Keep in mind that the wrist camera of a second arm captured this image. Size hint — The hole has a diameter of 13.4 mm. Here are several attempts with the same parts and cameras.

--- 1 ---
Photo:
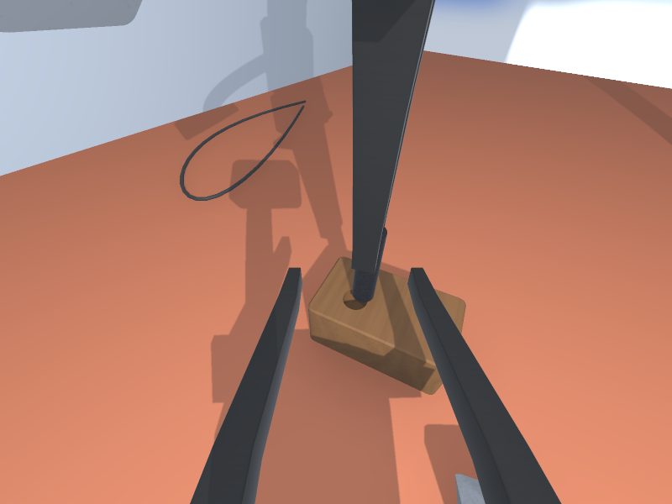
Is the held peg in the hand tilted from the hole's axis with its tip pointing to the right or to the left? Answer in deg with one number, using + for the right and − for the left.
0.0
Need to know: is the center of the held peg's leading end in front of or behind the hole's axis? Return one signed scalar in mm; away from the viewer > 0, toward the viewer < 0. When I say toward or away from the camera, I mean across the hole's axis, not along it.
4
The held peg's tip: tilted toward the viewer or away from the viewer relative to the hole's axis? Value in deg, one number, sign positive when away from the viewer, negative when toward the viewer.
0.0
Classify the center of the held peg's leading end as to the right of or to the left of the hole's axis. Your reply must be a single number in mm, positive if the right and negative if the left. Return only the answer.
4
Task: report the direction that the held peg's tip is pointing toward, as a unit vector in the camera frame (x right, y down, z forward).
[-0.03, 0.70, 0.71]

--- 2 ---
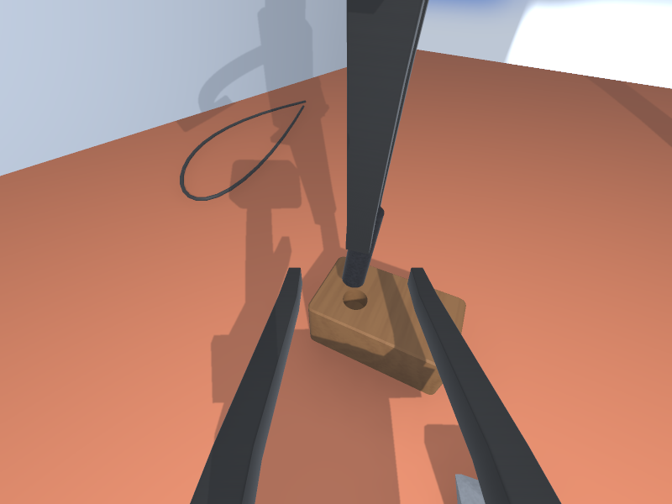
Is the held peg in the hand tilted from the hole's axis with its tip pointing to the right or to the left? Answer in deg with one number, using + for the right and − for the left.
-4.8
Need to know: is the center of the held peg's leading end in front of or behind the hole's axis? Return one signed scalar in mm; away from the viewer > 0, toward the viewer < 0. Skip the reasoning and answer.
7
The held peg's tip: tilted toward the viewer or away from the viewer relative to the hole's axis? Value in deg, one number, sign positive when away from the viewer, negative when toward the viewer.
-2.1
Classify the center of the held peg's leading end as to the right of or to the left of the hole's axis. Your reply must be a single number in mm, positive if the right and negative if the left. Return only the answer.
-2
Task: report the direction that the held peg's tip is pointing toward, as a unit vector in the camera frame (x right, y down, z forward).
[-0.12, 0.72, 0.69]

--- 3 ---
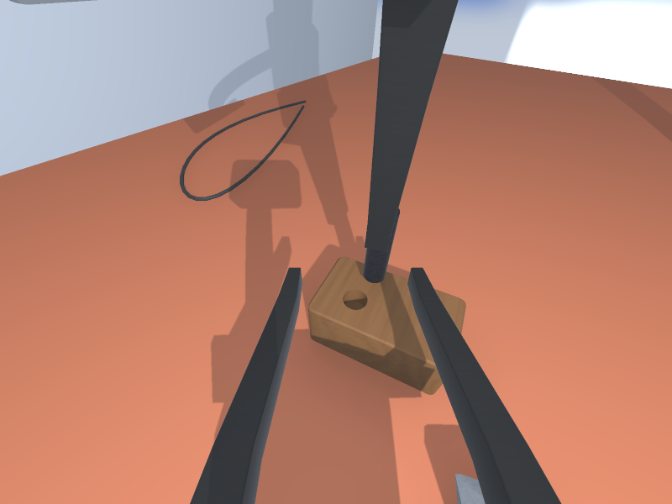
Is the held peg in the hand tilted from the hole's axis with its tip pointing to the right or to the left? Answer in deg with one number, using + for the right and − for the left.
0.3
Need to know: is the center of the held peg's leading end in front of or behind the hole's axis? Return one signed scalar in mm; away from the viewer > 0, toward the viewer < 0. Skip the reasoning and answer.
15
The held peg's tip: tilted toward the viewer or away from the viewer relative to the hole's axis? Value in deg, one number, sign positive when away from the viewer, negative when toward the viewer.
1.2
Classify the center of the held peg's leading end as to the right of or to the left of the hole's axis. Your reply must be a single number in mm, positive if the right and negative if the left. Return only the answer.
8
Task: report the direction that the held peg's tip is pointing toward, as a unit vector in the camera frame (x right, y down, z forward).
[-0.02, 0.69, 0.72]

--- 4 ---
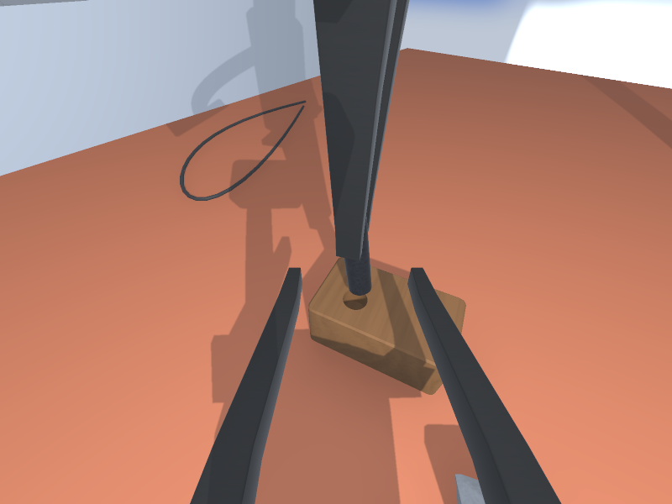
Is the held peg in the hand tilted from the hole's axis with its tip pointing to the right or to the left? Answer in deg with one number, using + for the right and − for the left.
9.9
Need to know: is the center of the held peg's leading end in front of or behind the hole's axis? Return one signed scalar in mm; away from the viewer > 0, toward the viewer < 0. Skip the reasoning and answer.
3
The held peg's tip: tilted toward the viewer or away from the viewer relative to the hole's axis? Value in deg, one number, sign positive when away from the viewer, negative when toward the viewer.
-2.9
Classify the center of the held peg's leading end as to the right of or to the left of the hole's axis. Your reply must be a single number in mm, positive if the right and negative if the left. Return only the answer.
2
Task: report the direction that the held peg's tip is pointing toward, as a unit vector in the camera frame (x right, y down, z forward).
[0.13, 0.75, 0.65]

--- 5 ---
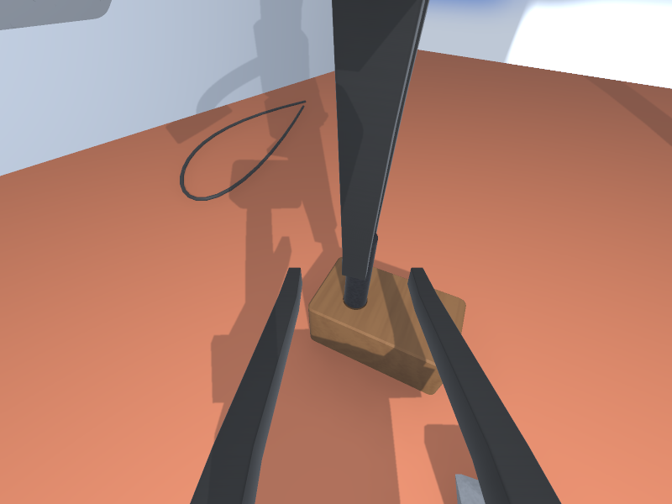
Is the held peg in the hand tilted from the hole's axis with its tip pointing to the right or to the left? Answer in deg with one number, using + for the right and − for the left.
0.0
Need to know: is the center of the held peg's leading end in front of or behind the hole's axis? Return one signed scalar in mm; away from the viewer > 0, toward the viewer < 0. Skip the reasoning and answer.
0
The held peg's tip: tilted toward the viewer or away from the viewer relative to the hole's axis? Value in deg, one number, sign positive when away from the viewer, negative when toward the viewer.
0.0
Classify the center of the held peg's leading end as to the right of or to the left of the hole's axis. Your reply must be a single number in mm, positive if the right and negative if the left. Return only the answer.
0
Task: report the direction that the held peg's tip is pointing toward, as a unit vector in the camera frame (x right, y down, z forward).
[-0.03, 0.70, 0.71]

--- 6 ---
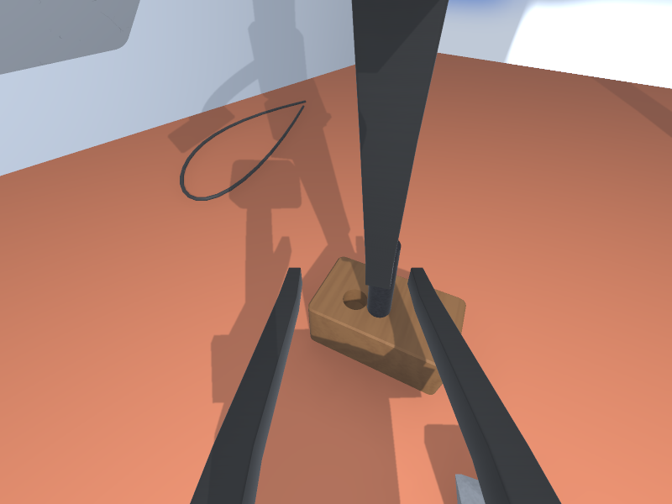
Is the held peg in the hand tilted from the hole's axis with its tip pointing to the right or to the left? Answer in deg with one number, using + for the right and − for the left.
4.3
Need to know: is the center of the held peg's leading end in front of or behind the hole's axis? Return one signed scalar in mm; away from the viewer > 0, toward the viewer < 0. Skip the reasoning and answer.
-2
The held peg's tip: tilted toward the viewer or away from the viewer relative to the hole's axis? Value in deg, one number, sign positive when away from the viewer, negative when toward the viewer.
-0.3
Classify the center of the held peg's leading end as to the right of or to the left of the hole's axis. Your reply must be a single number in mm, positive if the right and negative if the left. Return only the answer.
13
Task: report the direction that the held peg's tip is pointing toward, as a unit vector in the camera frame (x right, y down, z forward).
[0.04, 0.72, 0.69]

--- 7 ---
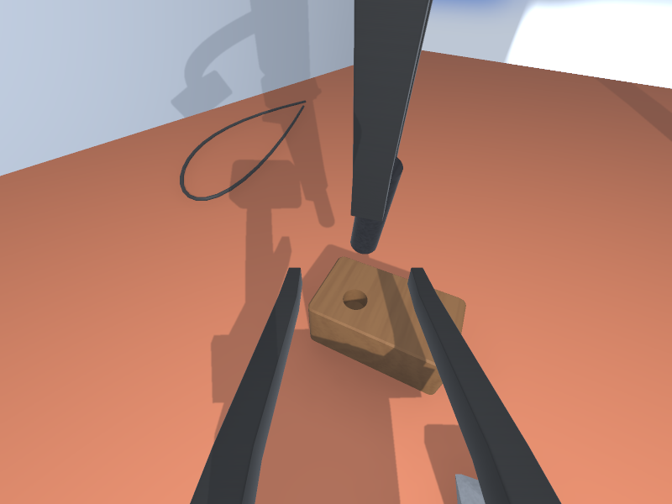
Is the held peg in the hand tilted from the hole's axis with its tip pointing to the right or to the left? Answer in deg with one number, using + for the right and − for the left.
-3.6
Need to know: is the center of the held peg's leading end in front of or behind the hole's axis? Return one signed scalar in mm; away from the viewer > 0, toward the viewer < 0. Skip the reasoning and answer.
4
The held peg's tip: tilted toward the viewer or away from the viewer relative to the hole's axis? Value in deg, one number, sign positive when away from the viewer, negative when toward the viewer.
13.5
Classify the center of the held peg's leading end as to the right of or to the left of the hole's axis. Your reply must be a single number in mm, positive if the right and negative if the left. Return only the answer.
0
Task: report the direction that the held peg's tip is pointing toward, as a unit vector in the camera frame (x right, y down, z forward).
[-0.05, 0.51, 0.86]

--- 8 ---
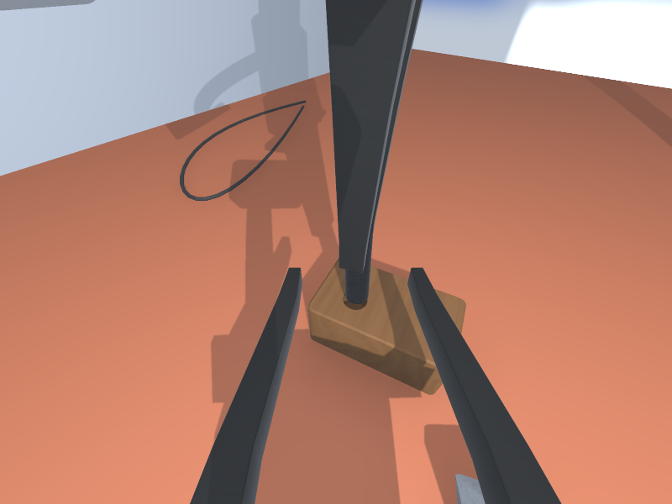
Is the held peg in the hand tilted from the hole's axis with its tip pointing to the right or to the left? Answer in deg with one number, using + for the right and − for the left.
3.9
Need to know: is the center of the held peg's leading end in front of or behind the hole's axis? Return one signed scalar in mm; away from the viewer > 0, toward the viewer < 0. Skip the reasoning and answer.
0
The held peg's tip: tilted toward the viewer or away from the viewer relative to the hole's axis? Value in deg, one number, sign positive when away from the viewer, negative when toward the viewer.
-1.3
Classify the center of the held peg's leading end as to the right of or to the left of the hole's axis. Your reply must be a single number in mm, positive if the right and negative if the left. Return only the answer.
1
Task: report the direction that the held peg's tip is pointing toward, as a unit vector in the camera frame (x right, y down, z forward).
[0.03, 0.73, 0.69]
